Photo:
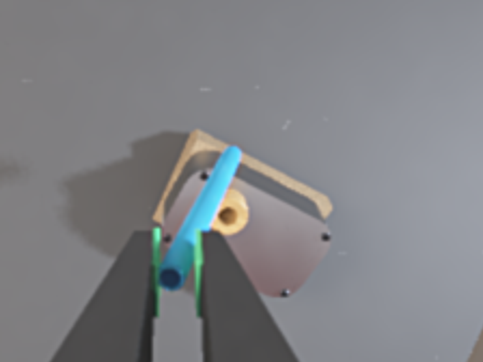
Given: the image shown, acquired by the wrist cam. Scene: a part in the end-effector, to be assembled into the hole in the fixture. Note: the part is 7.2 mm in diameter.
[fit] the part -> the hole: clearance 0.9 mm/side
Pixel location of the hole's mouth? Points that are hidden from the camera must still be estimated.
(227,216)

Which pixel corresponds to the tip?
(231,154)

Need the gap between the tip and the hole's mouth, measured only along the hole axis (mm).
3.7

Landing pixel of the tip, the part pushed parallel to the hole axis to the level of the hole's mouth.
(231,151)

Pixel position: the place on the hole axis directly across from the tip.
(228,220)

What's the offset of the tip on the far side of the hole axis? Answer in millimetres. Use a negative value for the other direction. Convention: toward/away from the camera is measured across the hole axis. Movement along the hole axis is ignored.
-28.8

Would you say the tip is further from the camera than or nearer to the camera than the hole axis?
nearer

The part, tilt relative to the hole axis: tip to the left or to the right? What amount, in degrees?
9° right

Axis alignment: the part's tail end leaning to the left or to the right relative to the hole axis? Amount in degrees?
9° left

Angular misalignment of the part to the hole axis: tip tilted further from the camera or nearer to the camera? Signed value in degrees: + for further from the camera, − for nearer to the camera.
8
